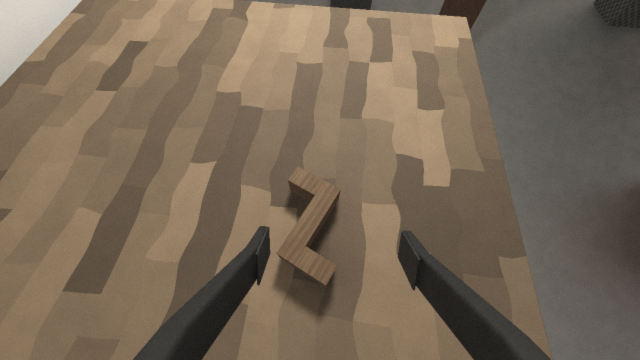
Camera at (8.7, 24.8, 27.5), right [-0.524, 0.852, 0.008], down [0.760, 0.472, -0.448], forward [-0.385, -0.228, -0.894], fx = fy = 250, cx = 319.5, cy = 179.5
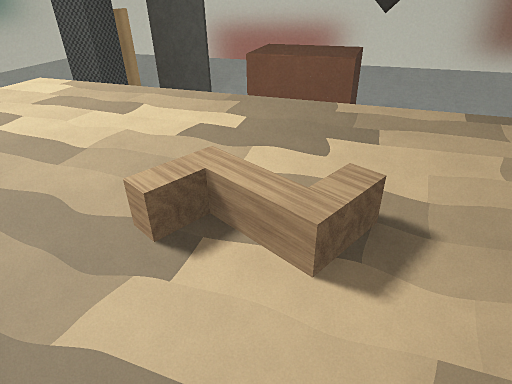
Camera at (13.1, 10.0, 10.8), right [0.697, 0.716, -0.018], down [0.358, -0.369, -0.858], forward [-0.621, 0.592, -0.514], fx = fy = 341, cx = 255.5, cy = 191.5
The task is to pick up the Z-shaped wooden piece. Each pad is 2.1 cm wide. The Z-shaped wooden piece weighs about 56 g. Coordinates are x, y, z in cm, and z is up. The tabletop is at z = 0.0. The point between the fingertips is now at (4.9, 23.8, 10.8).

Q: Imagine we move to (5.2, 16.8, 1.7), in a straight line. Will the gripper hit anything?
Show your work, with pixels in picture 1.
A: Path of the gripper's tip: (334, 242) to (270, 228)
Height above the table: 10.8 cm to 1.7 cm
After 10.4 cm, a finger hits the Z-shaped wooden piece at (317, 226).
Answer: Yes
